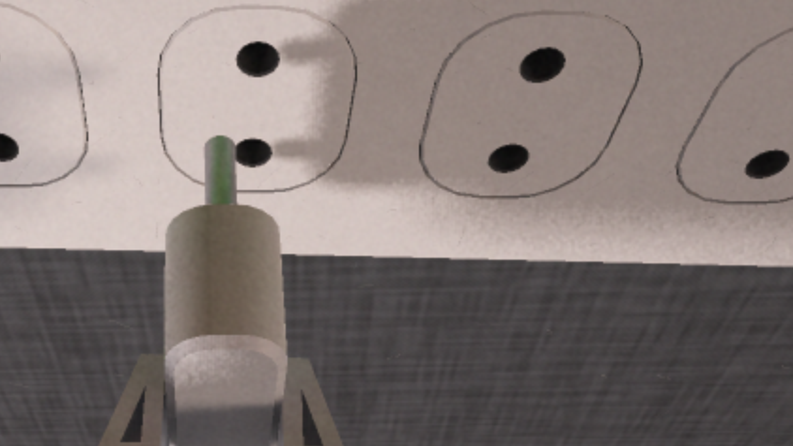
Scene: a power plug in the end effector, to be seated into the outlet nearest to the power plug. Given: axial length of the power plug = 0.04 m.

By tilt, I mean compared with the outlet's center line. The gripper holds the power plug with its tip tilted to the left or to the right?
The tip is tilted to the left.
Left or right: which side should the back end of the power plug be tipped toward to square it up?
Left
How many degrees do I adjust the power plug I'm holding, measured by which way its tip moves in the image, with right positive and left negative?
2°
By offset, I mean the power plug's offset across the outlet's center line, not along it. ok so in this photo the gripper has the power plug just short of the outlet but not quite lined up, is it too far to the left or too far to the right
too far to the left
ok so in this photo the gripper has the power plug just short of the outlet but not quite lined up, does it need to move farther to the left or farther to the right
farther to the right
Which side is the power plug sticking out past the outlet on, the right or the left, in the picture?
left
